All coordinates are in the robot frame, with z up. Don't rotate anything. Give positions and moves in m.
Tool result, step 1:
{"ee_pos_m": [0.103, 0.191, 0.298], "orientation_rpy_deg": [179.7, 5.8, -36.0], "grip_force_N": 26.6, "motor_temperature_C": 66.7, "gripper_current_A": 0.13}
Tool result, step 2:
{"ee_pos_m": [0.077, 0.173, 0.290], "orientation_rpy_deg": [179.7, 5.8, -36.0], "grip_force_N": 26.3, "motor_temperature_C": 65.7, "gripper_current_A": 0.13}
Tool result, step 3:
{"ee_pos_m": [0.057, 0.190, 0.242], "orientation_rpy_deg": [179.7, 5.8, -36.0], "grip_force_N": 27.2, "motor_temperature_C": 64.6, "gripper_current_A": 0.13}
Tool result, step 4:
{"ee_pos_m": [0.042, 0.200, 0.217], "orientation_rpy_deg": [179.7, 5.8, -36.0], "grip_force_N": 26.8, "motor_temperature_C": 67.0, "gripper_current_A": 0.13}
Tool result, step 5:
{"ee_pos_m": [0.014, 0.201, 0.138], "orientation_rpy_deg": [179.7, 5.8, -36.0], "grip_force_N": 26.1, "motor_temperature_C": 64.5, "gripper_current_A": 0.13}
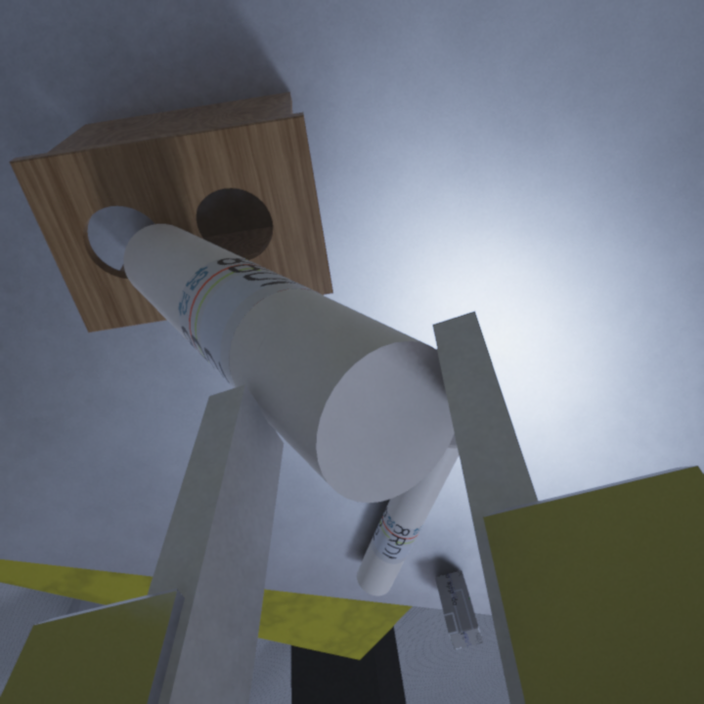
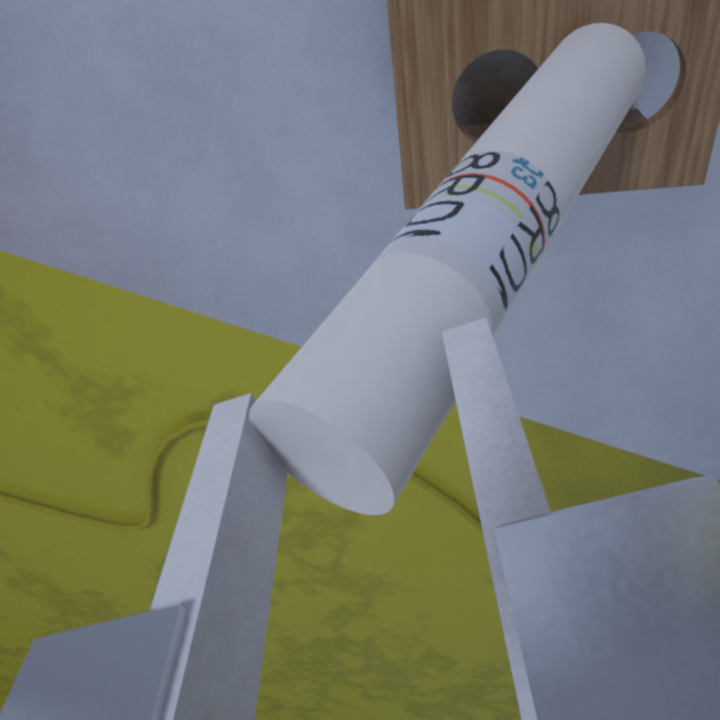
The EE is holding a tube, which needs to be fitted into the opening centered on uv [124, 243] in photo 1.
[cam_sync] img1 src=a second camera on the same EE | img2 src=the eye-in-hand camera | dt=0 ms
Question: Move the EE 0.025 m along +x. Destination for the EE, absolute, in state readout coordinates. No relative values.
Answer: [0.039, 0.201, 0.138]
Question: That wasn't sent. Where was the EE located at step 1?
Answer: [0.103, 0.191, 0.298]
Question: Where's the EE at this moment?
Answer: [0.014, 0.201, 0.138]
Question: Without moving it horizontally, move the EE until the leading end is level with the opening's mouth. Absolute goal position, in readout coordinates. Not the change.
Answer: [0.014, 0.201, 0.134]
